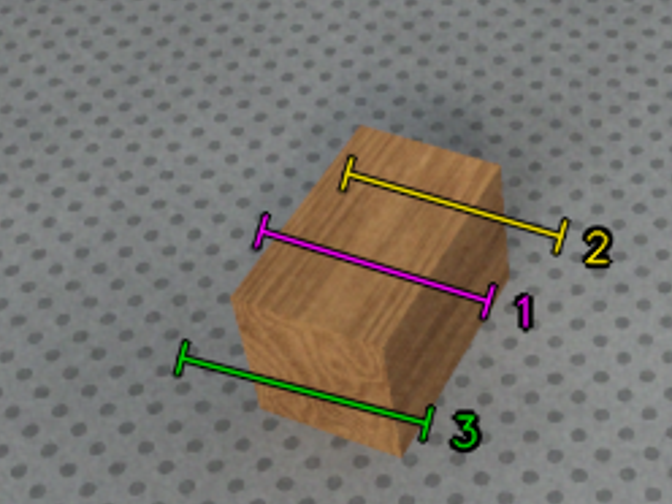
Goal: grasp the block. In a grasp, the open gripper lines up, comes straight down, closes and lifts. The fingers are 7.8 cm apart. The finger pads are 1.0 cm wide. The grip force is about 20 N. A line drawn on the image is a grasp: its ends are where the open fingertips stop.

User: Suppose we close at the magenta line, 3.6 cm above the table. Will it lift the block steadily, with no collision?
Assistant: Yes.
